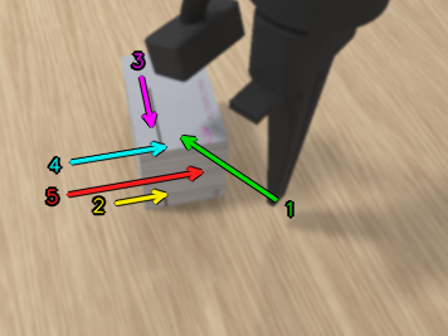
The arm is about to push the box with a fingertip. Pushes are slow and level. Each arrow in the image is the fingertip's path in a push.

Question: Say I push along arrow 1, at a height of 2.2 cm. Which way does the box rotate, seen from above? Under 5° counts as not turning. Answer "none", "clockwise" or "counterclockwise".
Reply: clockwise
